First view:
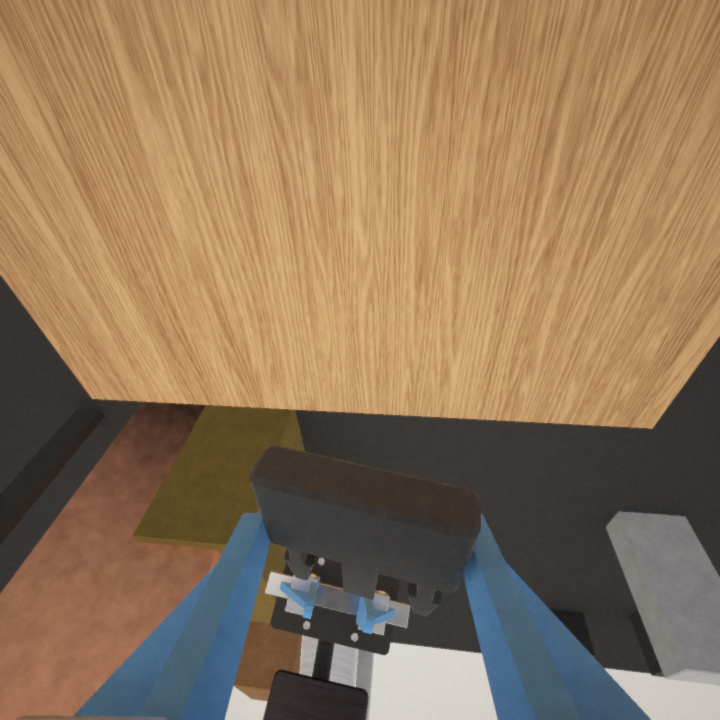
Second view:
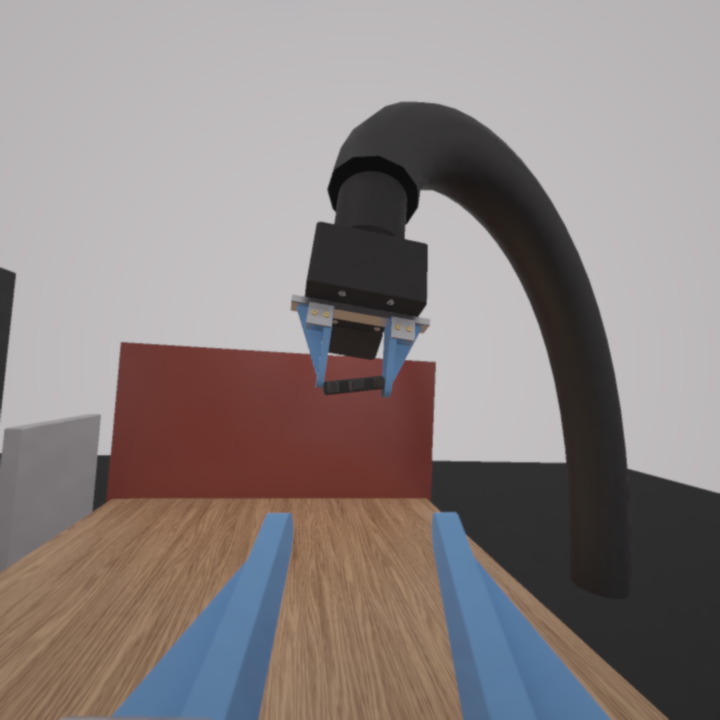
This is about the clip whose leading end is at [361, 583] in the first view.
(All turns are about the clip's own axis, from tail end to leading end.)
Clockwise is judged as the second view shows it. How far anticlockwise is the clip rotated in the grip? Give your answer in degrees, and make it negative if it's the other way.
15
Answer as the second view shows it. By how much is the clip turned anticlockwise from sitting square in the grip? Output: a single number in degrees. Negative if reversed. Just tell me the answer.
15
